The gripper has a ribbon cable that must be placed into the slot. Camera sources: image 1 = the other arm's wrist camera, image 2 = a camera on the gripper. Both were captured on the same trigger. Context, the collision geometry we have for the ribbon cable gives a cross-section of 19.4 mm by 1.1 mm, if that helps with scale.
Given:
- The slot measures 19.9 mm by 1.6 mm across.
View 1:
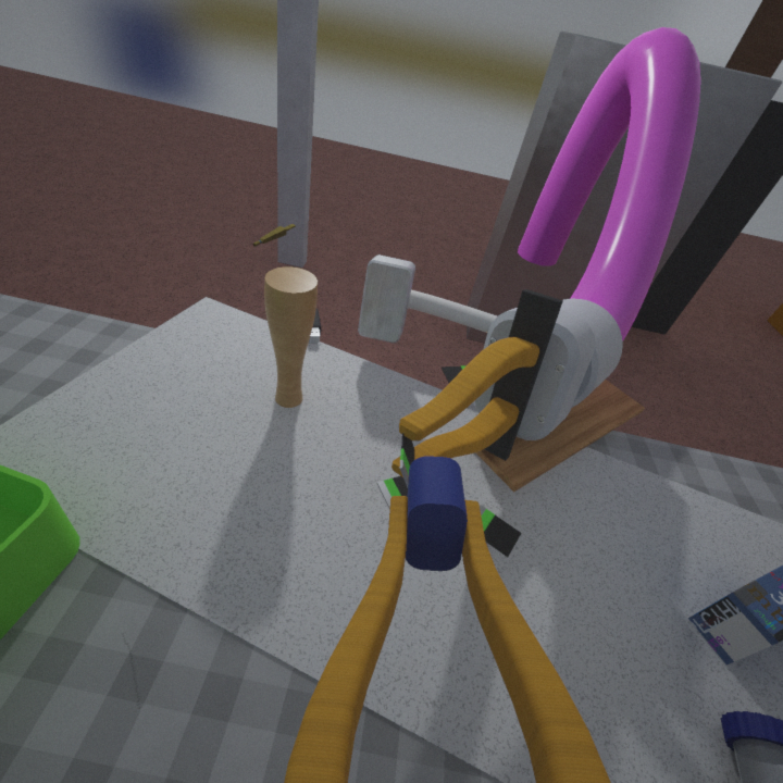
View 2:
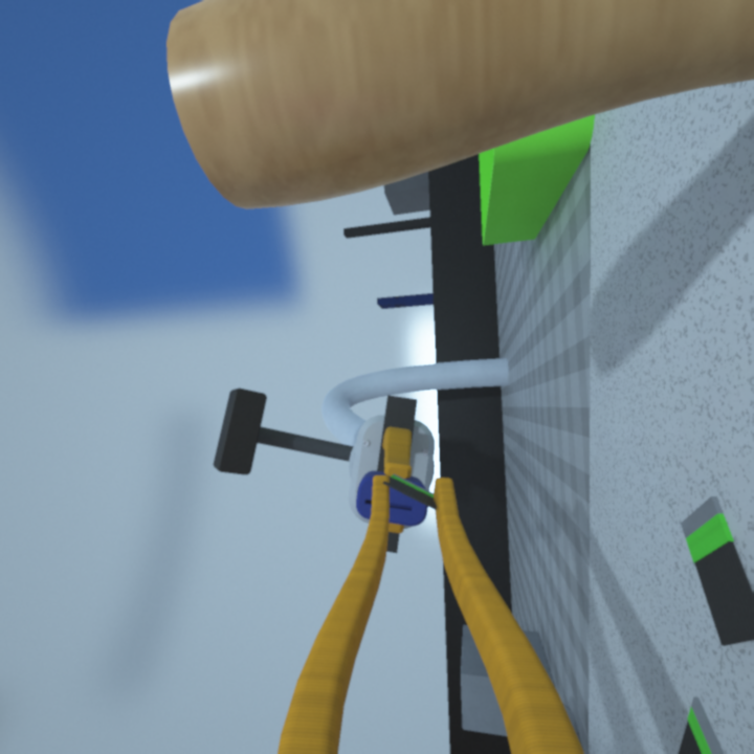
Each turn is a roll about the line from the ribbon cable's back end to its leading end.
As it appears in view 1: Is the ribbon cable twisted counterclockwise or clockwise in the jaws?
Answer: counterclockwise
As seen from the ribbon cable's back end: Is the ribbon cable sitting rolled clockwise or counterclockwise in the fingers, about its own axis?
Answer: clockwise
